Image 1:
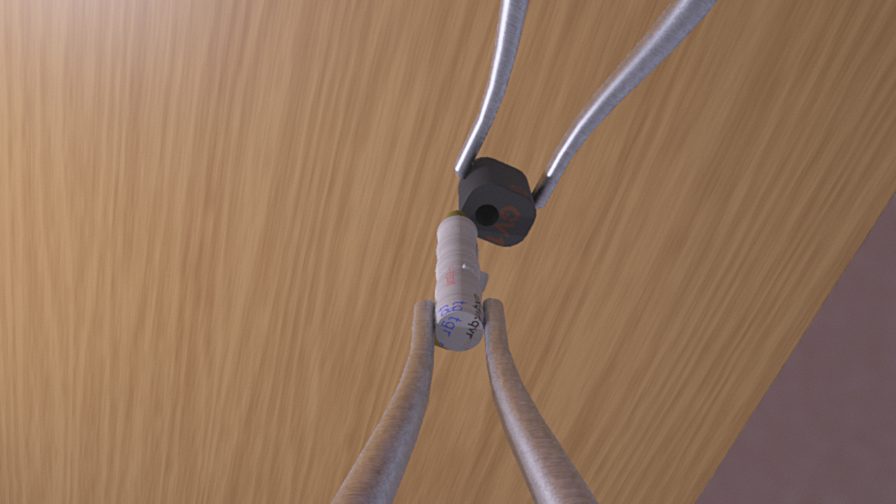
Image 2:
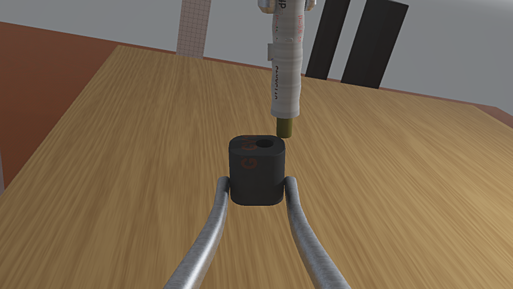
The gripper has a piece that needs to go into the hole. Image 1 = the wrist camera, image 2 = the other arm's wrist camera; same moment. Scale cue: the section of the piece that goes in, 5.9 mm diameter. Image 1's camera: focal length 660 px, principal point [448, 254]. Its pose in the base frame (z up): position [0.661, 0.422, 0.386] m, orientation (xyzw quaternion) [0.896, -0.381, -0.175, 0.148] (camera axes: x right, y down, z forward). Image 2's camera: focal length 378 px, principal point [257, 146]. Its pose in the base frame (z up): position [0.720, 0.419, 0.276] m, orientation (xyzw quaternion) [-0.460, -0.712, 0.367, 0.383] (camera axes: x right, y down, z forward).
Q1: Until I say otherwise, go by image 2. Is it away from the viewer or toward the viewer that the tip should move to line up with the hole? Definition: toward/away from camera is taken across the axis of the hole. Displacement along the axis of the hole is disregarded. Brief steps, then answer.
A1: Image 2: tip at [284, 135], hole at [264, 143]
Image 1: tip at [456, 219], hole at [486, 215]
Let g be the gap along the axis, d the offset away from image 2's camera, and s the offset to the right in image 2
s ≈ 7.1 mm
In image 2 it looks 3.2 mm out along the axis: 0.89 g + 0.46 d - 0.01 s = 3.2
In image 1 it looks -8.2 mm across the axis (right is positive): -0.57 d - 0.82 s = -8.2
Solving: g = 1.5 mm, d = 4.2 mm
=> toward
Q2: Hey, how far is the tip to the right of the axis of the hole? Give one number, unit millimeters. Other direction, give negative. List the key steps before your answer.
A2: Tip at [284, 135], hole at [264, 143]
Gap along the axis ≈ 1.4 mm
Pushed straight in, it lands at [283, 138]
Its miss has a component of 19.2 px to the right
Scale that way ≈ 2.72 px/mm
Offset = 19.2 / 2.72 = 7.1 mm
=> +7.1
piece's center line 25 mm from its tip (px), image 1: [457, 263]
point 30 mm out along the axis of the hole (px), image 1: [493, 268]
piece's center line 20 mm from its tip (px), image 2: [286, 83]
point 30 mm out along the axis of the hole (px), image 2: [265, 61]
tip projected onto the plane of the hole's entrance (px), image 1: [456, 217]
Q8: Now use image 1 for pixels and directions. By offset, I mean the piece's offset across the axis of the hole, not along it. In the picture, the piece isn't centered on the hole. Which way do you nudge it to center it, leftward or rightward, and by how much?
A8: Rightward, 8.3 mm
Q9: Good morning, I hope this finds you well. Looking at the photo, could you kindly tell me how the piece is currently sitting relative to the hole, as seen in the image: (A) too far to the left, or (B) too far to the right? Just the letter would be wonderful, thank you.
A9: A
